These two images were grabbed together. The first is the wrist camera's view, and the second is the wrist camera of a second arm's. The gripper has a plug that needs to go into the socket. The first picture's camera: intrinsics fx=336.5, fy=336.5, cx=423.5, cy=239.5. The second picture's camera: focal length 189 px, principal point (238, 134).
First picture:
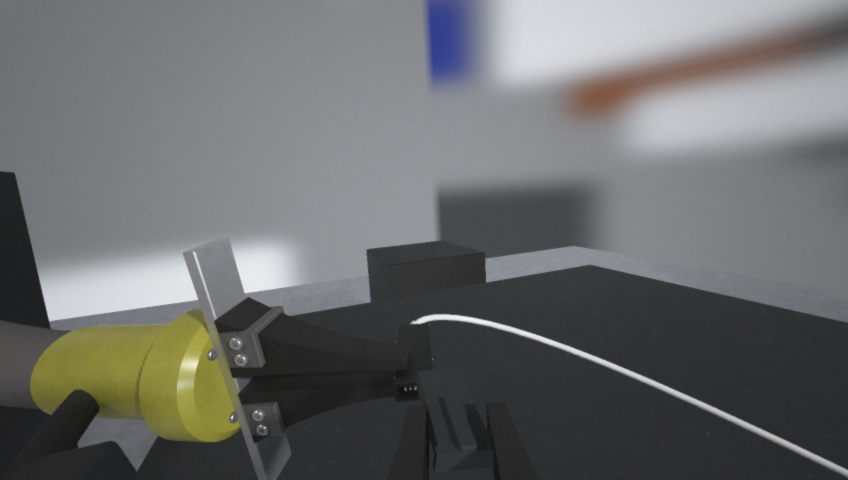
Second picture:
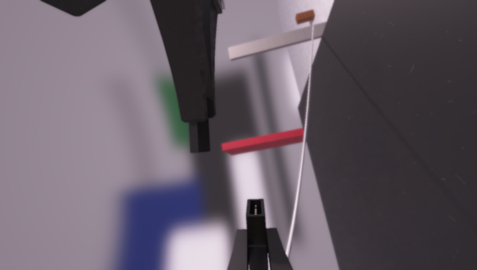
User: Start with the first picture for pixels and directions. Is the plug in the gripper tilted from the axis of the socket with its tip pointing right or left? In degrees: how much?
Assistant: 9° left
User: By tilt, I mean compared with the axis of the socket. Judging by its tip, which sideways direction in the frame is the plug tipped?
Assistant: Left
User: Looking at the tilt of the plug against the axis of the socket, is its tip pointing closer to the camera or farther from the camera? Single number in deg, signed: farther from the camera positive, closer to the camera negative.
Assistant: 1
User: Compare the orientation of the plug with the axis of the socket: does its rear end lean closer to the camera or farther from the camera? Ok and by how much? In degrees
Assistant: 1° closer
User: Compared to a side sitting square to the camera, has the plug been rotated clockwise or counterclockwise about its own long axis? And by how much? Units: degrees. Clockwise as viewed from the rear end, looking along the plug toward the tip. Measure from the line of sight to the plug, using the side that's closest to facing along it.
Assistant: 23° clockwise
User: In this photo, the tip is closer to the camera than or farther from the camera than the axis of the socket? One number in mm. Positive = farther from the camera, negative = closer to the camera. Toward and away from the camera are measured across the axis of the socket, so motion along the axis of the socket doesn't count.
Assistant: -27
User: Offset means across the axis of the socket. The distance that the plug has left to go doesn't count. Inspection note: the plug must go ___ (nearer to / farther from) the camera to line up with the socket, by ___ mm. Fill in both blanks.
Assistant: Farther from, 27 mm
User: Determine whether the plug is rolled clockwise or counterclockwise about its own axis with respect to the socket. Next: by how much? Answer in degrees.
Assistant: 11° clockwise
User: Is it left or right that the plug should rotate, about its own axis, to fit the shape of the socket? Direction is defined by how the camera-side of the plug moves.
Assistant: Left
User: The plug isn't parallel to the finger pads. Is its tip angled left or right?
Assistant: Left
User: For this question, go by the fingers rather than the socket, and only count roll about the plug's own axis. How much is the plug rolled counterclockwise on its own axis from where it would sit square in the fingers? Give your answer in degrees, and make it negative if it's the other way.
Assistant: -11
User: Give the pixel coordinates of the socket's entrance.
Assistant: (415, 391)
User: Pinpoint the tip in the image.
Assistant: (437, 376)
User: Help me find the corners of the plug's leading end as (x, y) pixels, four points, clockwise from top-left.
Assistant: (417, 370), (458, 369), (456, 381), (416, 383)
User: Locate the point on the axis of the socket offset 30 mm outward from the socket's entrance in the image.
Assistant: (416, 459)
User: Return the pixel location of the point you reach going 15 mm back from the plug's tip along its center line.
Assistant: (450, 412)
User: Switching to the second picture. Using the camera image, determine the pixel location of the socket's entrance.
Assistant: (255, 206)
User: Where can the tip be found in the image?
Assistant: (200, 152)
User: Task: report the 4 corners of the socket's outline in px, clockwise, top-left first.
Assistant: (250, 200), (260, 199), (261, 214), (249, 214)
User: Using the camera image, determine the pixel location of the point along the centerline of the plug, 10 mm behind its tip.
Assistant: (199, 132)
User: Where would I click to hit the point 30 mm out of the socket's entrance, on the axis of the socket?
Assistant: (251, 142)
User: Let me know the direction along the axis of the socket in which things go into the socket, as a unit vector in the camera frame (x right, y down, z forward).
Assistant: [0.07, 0.99, 0.09]
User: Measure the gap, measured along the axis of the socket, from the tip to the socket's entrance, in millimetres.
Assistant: 25
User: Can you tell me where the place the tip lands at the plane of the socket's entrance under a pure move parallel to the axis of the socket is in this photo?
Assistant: (205, 199)
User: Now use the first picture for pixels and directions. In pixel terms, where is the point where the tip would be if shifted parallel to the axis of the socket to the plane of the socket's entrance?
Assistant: (432, 331)
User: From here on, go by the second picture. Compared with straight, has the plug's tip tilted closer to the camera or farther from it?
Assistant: Closer to the camera.
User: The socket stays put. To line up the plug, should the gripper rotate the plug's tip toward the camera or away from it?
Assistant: Rotate the tip 9° away from the camera.
